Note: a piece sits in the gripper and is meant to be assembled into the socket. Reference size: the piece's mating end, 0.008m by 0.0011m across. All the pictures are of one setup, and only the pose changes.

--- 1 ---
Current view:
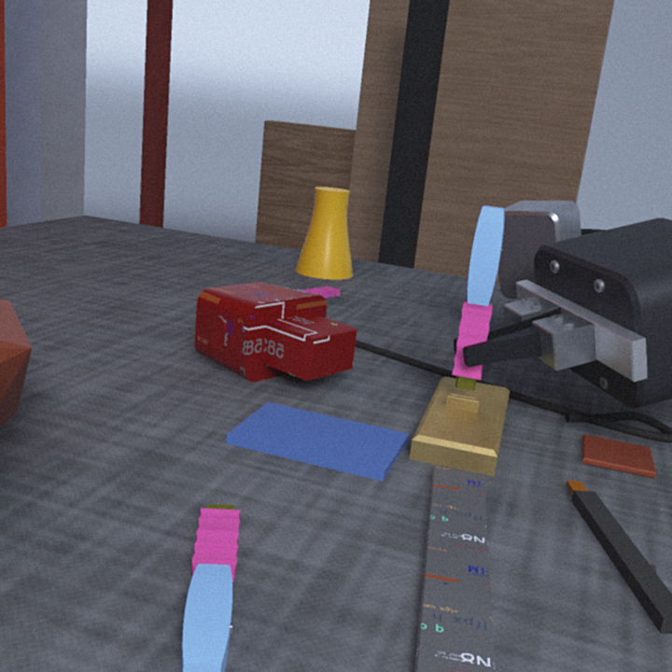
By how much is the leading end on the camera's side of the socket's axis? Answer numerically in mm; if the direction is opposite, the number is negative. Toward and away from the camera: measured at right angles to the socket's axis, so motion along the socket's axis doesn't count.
-0.2
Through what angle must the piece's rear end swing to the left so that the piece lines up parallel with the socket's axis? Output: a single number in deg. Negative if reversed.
0
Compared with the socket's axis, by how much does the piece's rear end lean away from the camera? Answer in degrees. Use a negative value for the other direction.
0

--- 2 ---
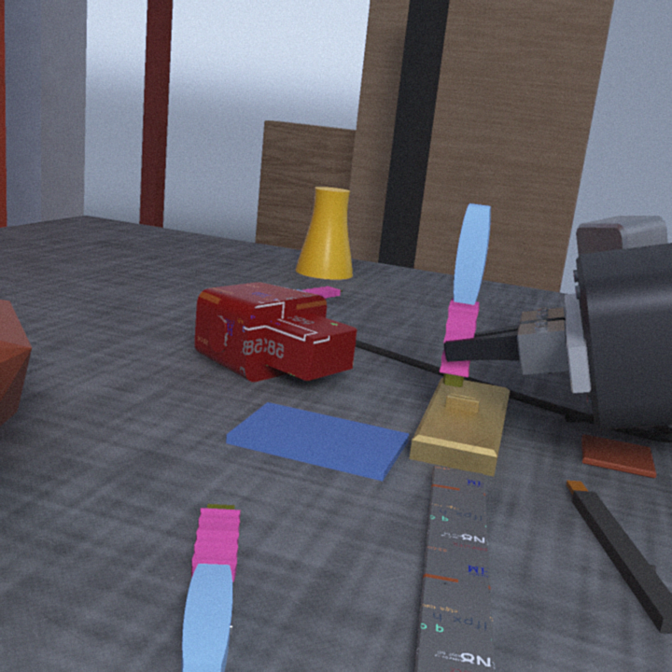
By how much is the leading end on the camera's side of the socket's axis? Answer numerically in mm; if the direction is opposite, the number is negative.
-0.4
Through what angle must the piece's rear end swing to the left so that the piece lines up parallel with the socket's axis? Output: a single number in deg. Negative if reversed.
0
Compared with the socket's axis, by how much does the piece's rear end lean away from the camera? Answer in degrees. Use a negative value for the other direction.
-4

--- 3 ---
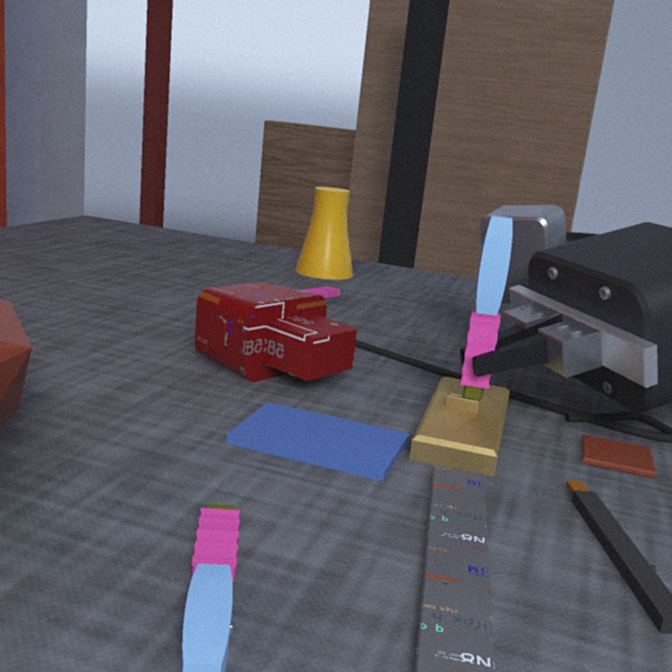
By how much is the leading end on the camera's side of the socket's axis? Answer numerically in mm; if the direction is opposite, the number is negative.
0.2
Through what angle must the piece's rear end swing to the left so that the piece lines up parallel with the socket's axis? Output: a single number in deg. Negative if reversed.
0
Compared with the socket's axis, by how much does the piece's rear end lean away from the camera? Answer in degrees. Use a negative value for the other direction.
0

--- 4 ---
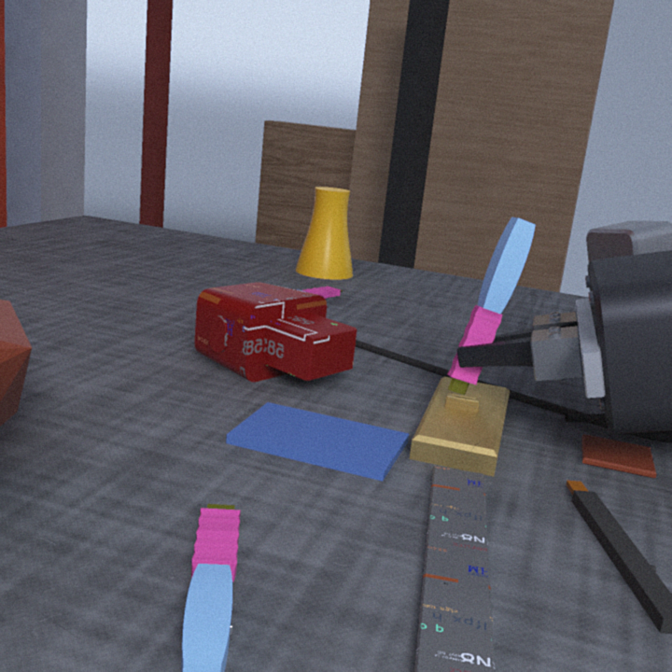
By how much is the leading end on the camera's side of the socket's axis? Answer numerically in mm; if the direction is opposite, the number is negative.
-0.4
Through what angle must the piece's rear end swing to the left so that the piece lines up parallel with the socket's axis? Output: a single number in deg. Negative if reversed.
12
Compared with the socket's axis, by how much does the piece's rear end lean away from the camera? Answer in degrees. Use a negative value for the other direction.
11

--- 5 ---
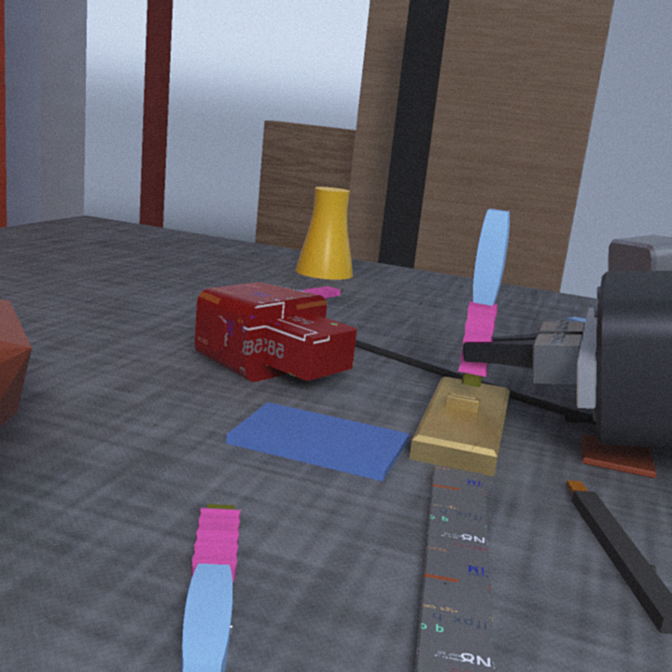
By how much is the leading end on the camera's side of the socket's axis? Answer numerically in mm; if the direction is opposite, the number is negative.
-12.7
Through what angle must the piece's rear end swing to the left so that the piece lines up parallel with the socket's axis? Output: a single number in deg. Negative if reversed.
0
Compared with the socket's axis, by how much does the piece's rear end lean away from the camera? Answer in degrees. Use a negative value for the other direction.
0

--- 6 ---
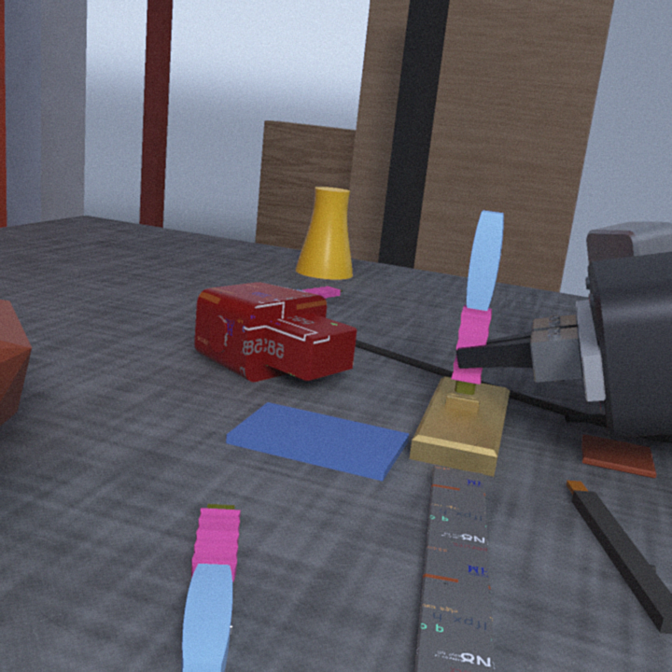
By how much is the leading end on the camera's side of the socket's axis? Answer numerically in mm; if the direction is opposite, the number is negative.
0.0
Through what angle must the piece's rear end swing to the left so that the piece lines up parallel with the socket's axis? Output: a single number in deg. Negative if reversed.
0
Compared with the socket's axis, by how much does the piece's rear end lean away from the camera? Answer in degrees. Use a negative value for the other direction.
0

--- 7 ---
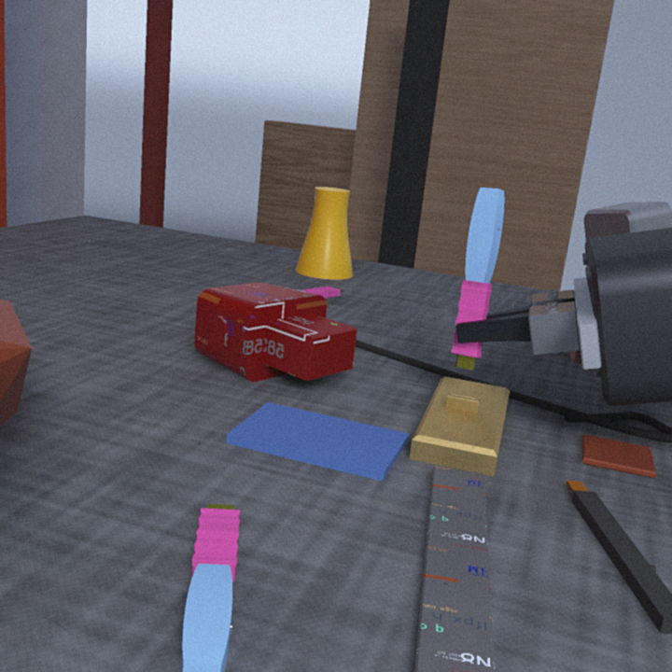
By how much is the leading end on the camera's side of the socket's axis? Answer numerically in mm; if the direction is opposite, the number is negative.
-7.3
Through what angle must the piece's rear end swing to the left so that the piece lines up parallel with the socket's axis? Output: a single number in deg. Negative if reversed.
0
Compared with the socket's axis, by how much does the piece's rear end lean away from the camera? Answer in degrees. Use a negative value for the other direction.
10

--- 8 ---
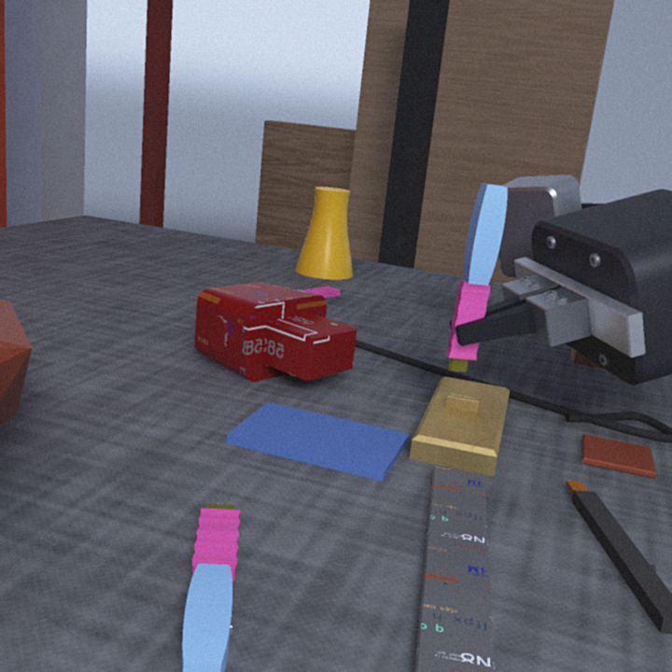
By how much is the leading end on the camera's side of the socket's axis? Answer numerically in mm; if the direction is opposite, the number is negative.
4.4
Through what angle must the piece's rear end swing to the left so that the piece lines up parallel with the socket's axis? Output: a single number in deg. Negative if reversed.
2
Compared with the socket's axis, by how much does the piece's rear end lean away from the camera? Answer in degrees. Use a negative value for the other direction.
2
